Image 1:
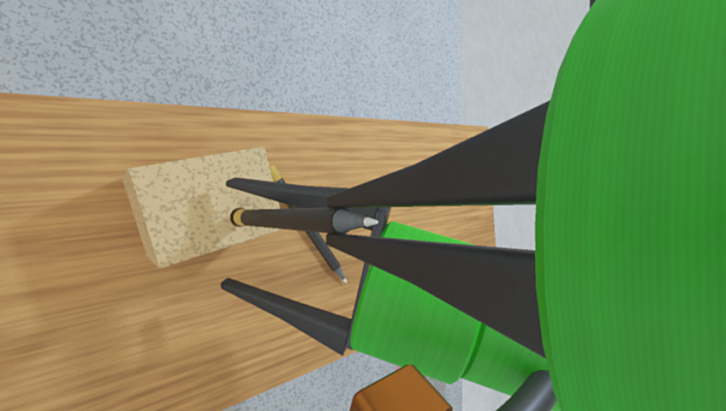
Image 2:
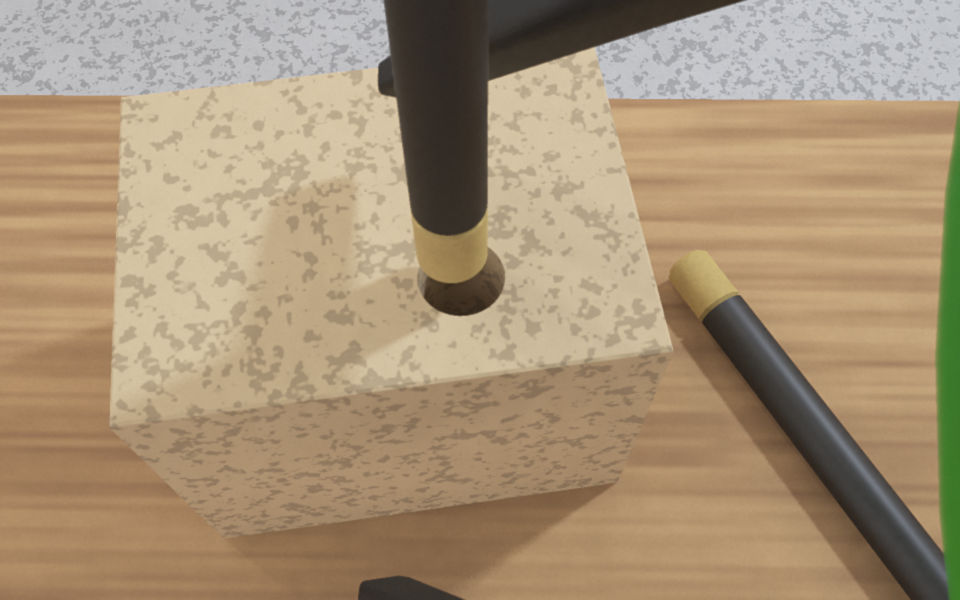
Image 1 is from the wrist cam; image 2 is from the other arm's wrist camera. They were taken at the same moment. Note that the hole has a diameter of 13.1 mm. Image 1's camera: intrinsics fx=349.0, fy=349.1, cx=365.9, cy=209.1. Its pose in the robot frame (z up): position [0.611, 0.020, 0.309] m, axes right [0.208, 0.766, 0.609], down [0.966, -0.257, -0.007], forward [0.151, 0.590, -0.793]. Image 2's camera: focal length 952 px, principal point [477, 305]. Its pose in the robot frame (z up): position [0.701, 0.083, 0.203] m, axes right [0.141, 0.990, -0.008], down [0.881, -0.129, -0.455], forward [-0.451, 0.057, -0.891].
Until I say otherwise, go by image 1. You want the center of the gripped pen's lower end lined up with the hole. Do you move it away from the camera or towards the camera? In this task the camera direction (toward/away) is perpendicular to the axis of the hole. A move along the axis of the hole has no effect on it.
away

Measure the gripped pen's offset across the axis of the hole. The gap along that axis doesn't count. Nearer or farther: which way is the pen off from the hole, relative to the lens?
Nearer
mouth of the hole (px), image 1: [239, 217]
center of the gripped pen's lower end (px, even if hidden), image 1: [241, 217]
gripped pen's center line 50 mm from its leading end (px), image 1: [272, 218]
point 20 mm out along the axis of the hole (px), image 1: [250, 217]
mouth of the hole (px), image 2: [461, 276]
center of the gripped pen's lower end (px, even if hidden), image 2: [452, 255]
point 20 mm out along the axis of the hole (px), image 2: [457, 202]
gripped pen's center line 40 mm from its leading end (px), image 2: [440, 63]
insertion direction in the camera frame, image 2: [0.01, 0.45, 0.89]
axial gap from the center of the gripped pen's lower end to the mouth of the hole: 6.2 mm
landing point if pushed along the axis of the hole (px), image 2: [453, 276]
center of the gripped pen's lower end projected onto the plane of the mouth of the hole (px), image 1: [238, 217]
